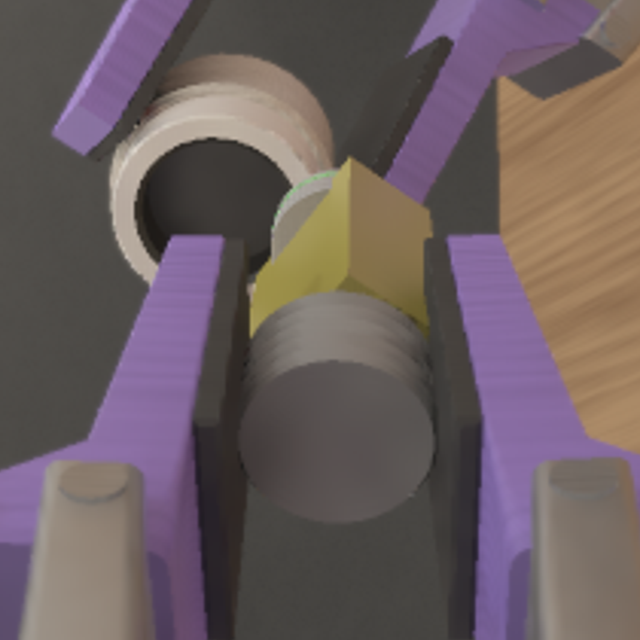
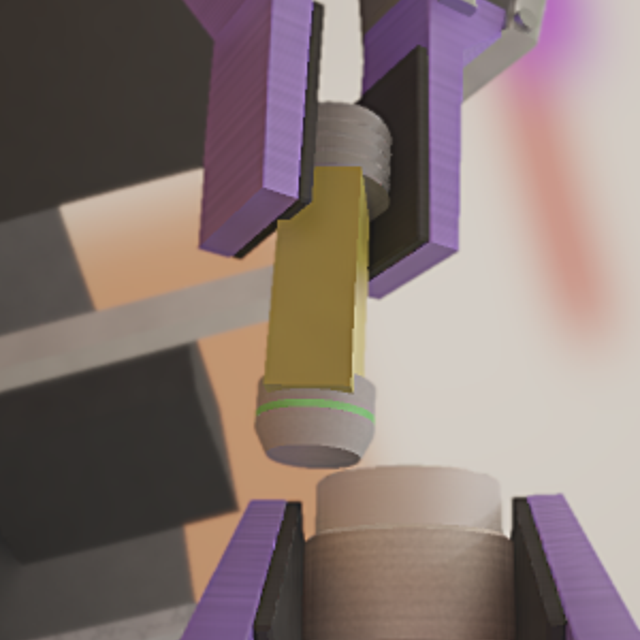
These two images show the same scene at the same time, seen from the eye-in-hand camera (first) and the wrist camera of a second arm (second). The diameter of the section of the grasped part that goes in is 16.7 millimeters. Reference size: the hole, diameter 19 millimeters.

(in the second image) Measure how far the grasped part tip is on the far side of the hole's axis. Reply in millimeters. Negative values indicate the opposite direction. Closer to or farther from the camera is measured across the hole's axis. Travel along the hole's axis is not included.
-8
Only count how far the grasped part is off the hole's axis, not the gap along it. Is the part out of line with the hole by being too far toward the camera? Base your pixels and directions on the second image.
Yes
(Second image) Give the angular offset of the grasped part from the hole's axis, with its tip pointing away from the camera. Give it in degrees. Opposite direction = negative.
-1
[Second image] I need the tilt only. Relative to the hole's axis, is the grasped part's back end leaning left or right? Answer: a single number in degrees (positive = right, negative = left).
1
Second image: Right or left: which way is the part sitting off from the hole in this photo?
left
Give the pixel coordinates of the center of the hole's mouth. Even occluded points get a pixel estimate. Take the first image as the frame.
[216, 215]
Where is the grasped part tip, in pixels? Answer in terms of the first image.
[342, 221]
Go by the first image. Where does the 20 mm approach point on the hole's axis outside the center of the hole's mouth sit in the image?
[202, 281]
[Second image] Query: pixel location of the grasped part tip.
[313, 457]
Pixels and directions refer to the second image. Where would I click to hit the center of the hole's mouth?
[408, 485]
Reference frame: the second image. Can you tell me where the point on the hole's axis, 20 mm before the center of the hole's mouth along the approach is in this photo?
[408, 356]
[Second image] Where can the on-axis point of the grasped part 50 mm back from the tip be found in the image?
[332, 148]
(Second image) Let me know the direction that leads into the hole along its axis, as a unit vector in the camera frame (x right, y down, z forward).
[0.01, 0.88, -0.47]
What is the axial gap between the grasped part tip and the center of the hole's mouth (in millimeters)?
2 mm
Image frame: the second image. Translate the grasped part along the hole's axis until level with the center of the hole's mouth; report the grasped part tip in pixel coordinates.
[312, 470]
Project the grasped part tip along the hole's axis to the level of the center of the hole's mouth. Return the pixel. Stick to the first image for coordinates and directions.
[342, 216]
